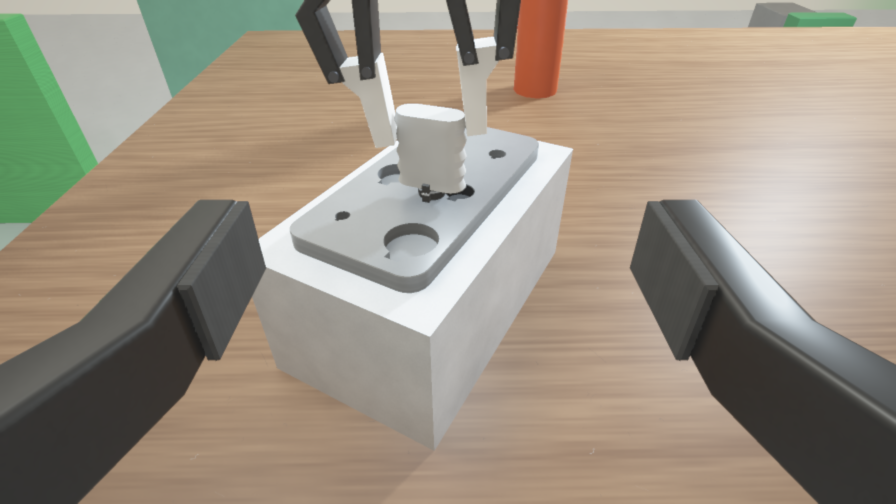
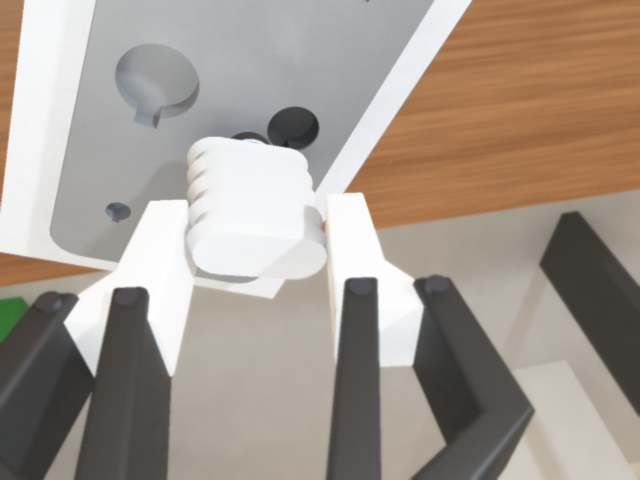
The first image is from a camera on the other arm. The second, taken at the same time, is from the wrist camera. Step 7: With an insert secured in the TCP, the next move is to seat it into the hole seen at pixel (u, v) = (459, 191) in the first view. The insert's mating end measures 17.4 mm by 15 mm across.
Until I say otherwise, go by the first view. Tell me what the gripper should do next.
Twist the insert 10° clockwise, as seen from its tail end. Move the insert 15.1 mm right and 4.7 mm away from the camera. Then push it straight in.
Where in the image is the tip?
[432, 193]
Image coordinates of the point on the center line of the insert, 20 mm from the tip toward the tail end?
[431, 160]
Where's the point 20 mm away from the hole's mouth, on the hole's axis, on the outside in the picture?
[460, 158]
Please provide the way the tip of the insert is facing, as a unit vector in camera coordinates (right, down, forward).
[0.00, 0.78, 0.62]
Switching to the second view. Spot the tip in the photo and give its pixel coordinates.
[247, 151]
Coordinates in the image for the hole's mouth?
[293, 130]
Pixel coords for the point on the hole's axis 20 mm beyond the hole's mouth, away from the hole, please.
[303, 169]
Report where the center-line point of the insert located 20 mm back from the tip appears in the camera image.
[253, 191]
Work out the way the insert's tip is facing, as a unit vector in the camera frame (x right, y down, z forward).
[-0.18, -0.71, 0.68]
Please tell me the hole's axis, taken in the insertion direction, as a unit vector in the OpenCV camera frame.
[-0.18, -0.71, 0.68]
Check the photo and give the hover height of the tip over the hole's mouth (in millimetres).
1.4
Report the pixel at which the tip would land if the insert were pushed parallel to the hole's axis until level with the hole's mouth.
[247, 148]
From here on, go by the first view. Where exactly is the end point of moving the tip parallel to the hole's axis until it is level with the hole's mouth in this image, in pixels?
[432, 195]
